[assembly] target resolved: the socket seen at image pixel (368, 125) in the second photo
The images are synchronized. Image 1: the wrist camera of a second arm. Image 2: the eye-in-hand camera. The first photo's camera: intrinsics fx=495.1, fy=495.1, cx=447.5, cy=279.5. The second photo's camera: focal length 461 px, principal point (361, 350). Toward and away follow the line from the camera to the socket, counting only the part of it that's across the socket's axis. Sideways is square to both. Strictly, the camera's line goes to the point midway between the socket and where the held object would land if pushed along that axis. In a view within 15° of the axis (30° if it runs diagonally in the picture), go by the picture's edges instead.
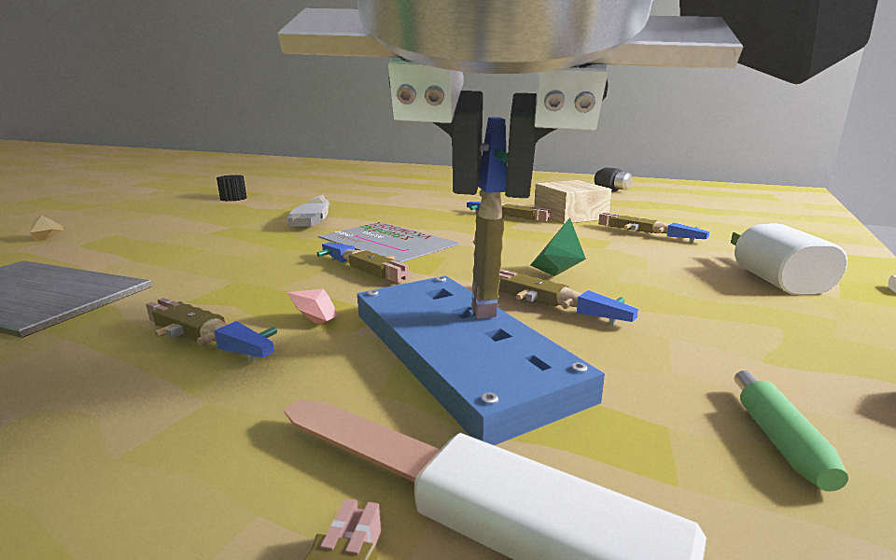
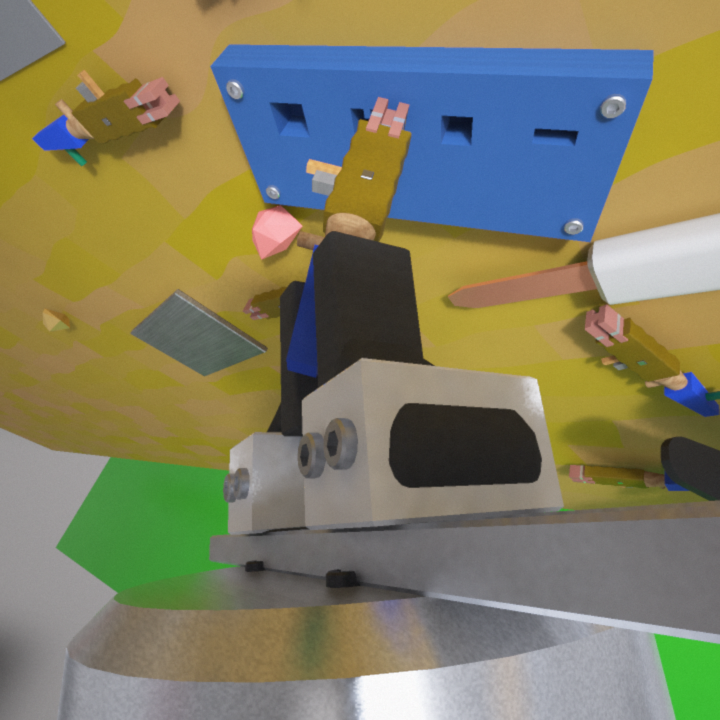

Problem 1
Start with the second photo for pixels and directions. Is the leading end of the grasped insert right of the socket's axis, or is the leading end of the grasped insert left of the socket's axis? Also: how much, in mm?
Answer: right, 3.9 mm
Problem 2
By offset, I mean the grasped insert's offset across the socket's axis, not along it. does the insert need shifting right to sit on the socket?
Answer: no
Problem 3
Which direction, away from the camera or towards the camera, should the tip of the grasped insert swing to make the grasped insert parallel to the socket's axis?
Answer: towards
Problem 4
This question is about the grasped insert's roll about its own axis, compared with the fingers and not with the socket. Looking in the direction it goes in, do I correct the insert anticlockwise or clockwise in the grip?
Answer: clockwise
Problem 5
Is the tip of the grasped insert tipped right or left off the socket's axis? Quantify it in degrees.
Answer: left, 4°
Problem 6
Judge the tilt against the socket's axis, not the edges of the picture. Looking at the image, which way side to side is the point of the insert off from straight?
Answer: Left
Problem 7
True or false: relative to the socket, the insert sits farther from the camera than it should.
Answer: False
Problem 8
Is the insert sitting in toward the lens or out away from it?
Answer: in
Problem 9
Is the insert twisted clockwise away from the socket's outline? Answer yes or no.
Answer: Yes
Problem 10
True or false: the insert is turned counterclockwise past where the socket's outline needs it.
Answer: False
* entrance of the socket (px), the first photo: (465, 312)
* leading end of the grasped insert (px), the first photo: (483, 313)
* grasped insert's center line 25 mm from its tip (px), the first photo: (487, 254)
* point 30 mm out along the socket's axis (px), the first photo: (465, 239)
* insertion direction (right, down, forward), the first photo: [0.01, 0.94, 0.35]
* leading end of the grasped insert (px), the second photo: (391, 114)
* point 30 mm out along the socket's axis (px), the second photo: (328, 204)
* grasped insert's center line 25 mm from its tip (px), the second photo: (368, 181)
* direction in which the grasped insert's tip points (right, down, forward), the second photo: [0.24, -0.84, 0.49]
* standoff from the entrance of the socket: 1.2 mm
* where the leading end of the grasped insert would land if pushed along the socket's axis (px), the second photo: (393, 112)
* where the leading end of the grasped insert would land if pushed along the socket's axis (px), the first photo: (483, 316)
